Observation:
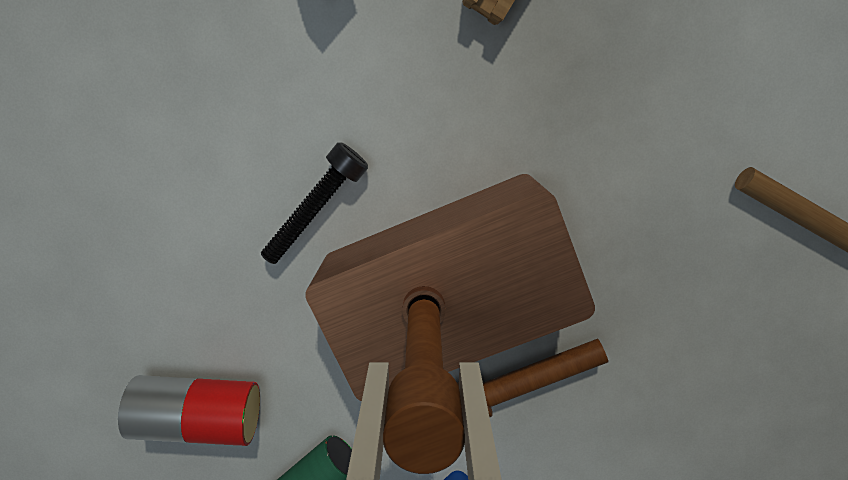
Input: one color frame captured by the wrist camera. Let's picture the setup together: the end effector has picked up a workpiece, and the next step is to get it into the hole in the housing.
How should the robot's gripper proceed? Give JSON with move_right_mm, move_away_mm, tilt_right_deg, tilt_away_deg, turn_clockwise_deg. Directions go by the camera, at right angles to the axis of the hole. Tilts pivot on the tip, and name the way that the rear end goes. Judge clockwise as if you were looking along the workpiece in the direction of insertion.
{"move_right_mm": 0.0, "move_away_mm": 0.1, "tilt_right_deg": 0, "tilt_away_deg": 0, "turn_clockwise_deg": 0}

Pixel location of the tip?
(423, 314)

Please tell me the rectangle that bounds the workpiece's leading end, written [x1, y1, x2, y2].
[408, 299, 439, 328]

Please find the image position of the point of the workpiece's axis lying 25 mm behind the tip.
(423, 346)

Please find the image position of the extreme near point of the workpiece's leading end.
(423, 299)

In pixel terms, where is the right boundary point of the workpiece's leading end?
(439, 314)

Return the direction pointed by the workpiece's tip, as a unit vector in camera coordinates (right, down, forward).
[0.00, -0.26, 0.97]

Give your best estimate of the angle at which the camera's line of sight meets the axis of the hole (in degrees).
22

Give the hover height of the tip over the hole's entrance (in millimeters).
3.3

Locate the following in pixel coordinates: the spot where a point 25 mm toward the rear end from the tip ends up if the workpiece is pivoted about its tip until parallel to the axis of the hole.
(423, 346)

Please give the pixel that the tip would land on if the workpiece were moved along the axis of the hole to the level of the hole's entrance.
(423, 310)
